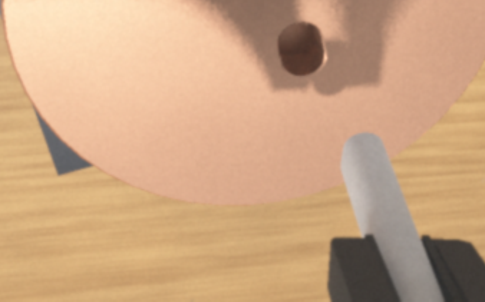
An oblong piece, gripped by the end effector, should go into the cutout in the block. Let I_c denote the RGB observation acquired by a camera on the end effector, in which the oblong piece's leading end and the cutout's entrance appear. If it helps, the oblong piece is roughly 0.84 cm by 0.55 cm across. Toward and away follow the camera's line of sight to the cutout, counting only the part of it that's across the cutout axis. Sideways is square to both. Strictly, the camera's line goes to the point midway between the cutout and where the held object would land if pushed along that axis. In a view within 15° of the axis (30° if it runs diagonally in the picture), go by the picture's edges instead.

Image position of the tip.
[361, 154]

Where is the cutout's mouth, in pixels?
[301, 50]

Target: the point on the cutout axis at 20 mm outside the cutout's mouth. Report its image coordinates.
[344, 131]

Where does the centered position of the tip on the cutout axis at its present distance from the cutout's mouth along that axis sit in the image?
[335, 116]

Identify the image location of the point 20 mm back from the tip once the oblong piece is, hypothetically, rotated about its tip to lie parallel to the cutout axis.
[419, 264]

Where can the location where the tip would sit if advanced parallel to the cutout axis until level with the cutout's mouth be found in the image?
[325, 85]

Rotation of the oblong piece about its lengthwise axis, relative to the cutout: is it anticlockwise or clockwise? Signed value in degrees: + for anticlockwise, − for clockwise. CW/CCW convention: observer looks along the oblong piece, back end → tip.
-15

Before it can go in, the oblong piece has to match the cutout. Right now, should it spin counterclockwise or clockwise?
counterclockwise

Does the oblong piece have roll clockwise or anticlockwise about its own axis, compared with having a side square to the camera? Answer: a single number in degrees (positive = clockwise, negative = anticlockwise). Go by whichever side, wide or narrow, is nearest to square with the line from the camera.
22

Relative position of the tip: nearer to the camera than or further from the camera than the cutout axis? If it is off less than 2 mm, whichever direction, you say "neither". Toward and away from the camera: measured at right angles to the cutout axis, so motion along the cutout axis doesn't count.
Further

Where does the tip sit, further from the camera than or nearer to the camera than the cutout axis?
Further

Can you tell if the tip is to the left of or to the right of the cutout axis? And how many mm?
Right, 0.6 mm

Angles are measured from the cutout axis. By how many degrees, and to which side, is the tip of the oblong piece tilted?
6° to the right

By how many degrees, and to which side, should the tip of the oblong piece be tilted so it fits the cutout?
6° to the left
